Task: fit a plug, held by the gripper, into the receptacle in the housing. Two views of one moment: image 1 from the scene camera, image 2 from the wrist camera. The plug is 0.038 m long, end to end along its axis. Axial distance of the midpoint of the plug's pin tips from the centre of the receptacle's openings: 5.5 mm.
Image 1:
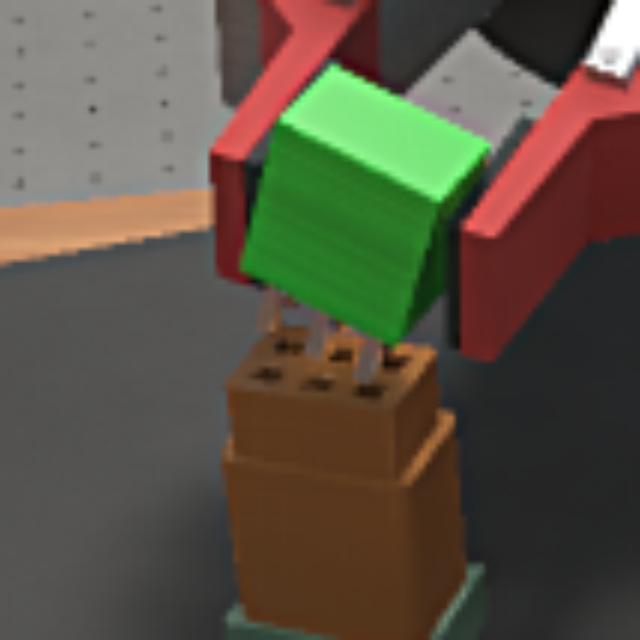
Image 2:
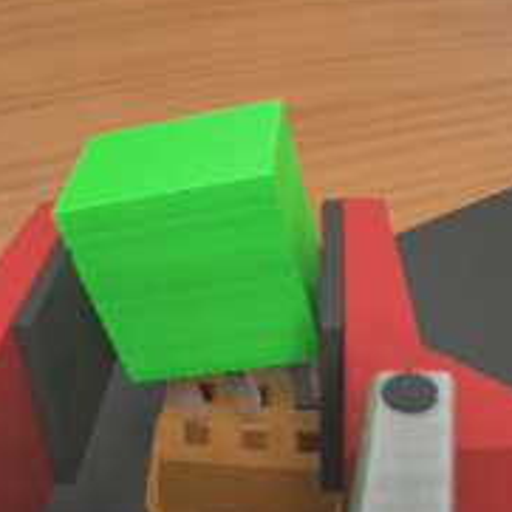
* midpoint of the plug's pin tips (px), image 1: (327, 339)
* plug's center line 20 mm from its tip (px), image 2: (213, 275)
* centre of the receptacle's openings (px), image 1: (330, 367)
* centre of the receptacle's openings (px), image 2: (254, 415)
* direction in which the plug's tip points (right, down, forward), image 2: [0.20, 0.77, 0.61]
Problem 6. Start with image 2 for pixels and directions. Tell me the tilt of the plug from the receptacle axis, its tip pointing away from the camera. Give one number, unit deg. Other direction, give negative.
0
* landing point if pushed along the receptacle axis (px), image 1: (331, 371)
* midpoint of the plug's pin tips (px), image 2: (254, 385)
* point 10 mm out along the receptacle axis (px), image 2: (259, 368)
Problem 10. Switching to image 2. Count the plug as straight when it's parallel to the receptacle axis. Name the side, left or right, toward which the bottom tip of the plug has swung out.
right
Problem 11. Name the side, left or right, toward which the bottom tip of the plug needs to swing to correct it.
left
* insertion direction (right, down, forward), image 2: [-0.13, 0.77, 0.63]
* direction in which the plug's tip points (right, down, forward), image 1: [-0.30, 0.67, 0.68]
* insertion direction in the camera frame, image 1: [0.01, 0.79, 0.62]
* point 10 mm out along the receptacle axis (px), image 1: (324, 308)
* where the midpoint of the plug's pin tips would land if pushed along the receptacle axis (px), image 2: (251, 410)
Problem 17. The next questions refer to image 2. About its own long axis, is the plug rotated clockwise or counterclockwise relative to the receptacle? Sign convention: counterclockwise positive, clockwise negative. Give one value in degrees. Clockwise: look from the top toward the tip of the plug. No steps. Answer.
-3
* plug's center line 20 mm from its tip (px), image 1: (357, 234)
